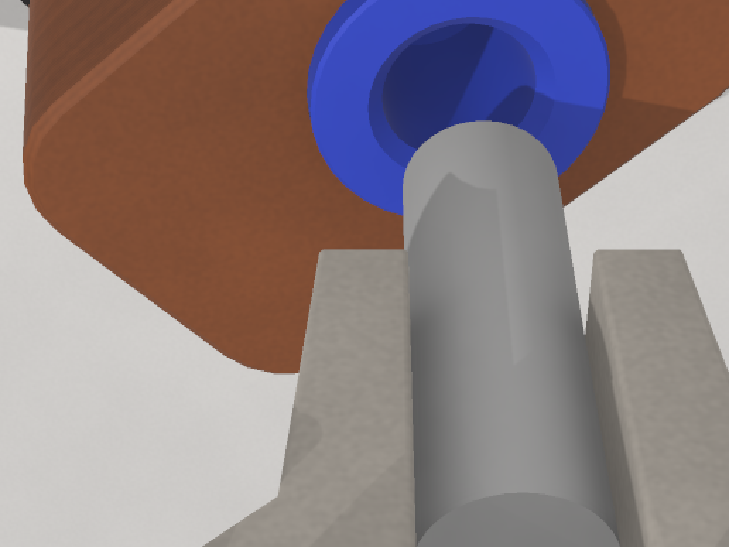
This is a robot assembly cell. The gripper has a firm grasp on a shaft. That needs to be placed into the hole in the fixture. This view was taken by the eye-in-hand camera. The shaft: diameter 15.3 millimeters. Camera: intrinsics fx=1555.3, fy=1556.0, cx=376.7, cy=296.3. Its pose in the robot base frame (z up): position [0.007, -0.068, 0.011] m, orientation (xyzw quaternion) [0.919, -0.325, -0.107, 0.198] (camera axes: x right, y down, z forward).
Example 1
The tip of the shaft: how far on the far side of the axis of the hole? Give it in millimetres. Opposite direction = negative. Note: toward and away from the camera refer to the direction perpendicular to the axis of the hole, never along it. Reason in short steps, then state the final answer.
Tip at (480, 187), hole at (462, 101)
Gap along the axis ≈ 6.3 mm
Pushed straight in, it lands at (468, 151)
Its miss has a component of 49.1 px away from the camera
Scale that way ≈ 8.13 px/mm
Offset = 49.1 / 8.13 = 6.0 mm
Answer: 6.0
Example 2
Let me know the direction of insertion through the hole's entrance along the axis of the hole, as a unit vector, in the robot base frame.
[0.00, 0.33, -0.94]
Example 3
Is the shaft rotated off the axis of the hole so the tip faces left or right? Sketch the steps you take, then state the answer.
Tip at (480, 187)
30 mm back along its center line: (499, 387)
If it were straight, that would be at (550, 399)
The difference has a component of 44.4 px left
At about 12.05 px/mm, that's 44.4 / 12.05 = 3.7 mm
Its back end leans asin(3.7 / 30) = 7° that way, so its tip points right
Answer: right
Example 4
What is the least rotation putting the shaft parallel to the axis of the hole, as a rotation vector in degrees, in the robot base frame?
[8, 4, 1]
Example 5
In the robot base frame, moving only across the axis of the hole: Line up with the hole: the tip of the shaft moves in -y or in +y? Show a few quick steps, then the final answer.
Move right ≈ 1.1 mm, along [0.93, -0.35, -0.12]
Move away from the camera ≈ -6.0 mm, along [-0.37, -0.88, -0.30]
y: 1.1 × -0.35 + -6.0 × -0.88 = 4.9 mm
Answer: +y
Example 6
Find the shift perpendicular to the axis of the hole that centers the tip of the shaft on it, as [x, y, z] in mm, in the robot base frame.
[3.2, 4.9, 1.7]
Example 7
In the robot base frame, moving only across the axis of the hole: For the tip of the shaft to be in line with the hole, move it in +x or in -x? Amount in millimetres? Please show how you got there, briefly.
Move right ≈ 1.1 mm, along [0.93, -0.35, -0.12]
Move away from the camera ≈ -6.0 mm, along [-0.37, -0.88, -0.30]
x: 1.1 × 0.93 + -6.0 × -0.37 = 3.2 mm
Answer: +x, 3.2 mm
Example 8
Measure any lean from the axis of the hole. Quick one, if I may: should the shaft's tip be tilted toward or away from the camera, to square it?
Toward
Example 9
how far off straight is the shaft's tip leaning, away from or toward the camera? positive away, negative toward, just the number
+6°
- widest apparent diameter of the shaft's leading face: 155 px
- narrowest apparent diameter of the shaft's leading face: 129 px
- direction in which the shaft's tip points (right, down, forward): [0.00, -0.61, 0.79]
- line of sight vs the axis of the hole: 35°
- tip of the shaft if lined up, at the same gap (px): (474, 137)
